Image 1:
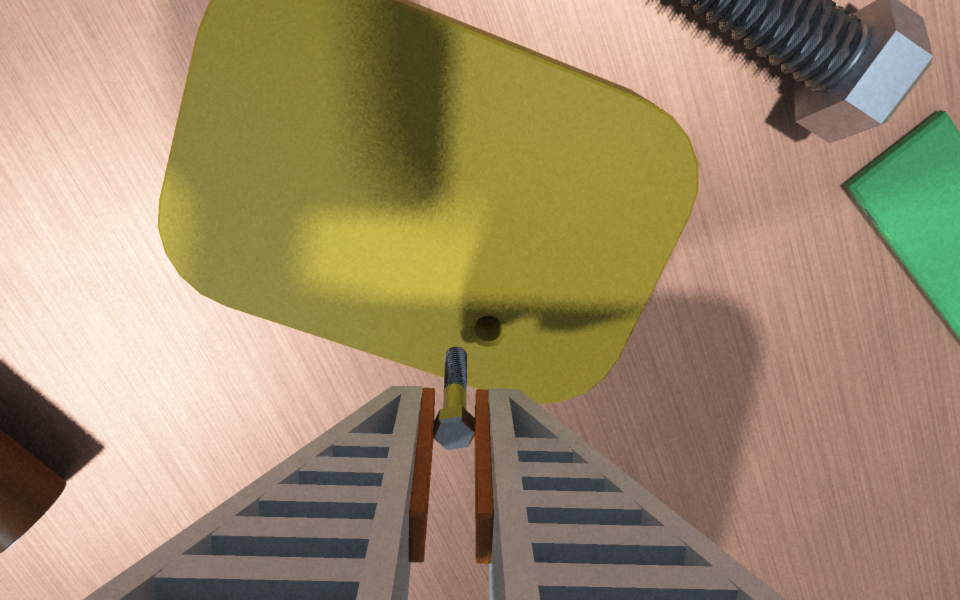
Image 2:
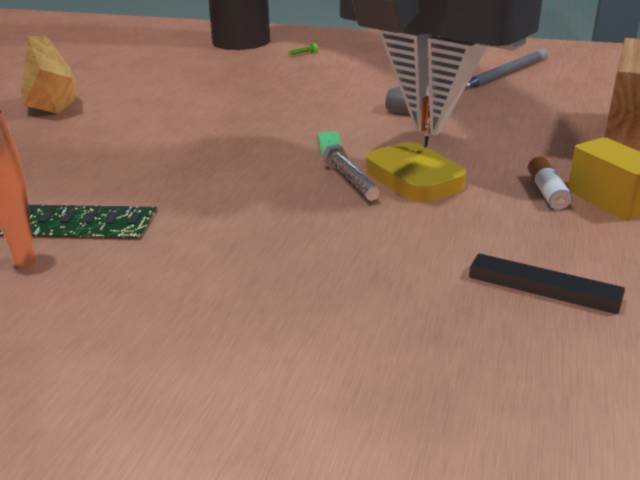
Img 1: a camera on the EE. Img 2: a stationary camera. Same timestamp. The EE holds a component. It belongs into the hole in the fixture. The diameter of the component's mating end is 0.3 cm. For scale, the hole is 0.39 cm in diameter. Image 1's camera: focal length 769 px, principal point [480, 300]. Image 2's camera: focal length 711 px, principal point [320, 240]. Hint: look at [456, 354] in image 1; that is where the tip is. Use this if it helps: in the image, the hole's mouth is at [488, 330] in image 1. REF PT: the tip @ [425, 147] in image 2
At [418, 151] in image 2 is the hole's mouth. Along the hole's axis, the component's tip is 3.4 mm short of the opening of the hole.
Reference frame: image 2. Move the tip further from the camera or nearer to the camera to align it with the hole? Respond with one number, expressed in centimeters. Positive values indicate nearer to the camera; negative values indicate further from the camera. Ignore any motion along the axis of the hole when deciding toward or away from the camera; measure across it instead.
-0.04
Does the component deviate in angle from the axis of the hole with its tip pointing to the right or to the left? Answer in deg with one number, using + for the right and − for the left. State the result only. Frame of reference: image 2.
-4
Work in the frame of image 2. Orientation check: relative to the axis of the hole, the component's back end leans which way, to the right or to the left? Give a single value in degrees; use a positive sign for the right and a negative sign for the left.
4
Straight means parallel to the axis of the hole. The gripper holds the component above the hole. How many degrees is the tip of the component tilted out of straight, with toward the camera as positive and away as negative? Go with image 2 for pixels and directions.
+6°
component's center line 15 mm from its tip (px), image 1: [454, 425]
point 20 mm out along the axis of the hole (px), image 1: [492, 403]
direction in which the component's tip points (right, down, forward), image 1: [-0.01, -0.50, 0.87]
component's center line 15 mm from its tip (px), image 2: [428, 126]
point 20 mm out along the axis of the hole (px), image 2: [419, 124]
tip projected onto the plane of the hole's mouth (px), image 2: [425, 151]
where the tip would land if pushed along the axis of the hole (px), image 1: [456, 344]
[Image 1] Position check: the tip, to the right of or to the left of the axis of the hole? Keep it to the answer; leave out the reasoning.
left
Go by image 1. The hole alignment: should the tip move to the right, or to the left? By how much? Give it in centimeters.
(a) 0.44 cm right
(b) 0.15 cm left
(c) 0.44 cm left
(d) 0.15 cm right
a
